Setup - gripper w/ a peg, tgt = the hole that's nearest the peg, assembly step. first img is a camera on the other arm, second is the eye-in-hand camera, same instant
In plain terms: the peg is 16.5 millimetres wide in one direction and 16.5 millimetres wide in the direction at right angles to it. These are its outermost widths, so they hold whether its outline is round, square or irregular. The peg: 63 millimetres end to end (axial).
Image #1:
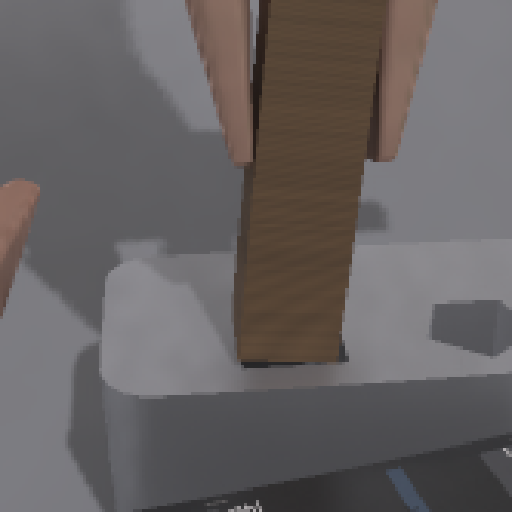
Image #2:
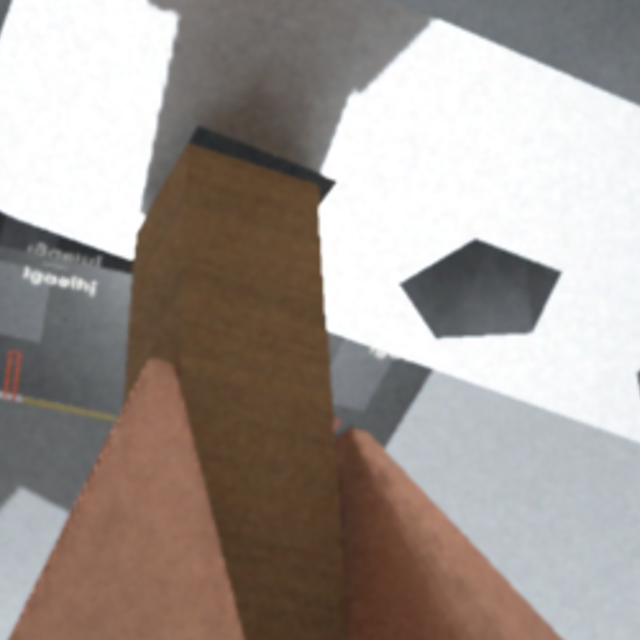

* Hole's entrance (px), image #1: (290, 337)
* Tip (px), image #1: (283, 335)
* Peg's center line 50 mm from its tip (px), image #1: (314, 53)
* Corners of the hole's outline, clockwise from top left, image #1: (234, 313), (334, 308), (349, 362), (241, 368)
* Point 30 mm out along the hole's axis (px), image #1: (289, 177)
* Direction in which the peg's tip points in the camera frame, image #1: [-0.12, 0.89, 0.44]
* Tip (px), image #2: (224, 210)
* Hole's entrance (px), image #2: (237, 202)
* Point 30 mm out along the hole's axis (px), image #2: (212, 408)
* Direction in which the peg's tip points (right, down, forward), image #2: [0.04, -0.79, 0.61]
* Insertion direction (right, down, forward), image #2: [0.13, -0.77, 0.63]
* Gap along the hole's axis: 1 mm
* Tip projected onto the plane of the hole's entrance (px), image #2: (224, 204)
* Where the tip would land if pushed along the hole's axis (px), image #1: (283, 340)
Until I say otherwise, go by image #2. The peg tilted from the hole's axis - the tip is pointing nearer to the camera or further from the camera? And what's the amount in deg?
Nearer, 1 degree
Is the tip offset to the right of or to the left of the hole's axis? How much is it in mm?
Left, 1 mm
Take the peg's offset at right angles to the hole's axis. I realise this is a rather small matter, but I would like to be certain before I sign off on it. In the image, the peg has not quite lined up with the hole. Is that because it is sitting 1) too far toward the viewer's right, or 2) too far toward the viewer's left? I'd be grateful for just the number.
2
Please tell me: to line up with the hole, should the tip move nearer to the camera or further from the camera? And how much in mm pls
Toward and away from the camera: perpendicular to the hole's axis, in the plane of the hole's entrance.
0 mm
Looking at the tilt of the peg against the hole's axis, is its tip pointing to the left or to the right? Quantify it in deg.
Left, 5 degrees
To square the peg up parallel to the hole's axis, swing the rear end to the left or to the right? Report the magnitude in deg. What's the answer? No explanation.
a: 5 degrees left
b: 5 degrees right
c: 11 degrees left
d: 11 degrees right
a
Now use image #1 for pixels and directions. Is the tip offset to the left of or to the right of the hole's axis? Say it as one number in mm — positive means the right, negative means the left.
-1
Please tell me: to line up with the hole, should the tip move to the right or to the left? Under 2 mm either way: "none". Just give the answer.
none
